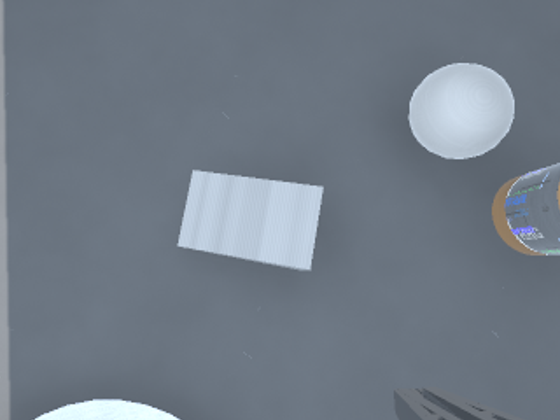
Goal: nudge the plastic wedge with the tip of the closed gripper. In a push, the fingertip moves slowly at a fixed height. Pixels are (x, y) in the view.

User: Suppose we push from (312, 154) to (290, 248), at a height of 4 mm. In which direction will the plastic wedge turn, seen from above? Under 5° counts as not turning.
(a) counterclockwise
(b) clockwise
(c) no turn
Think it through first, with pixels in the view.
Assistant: In the view, it goes mostly down.
The center of mass is at (264, 221).
The push's line passes right of the center of mass.
Pushing down, right of the center of mass, turns it clockwise.
Answer: b
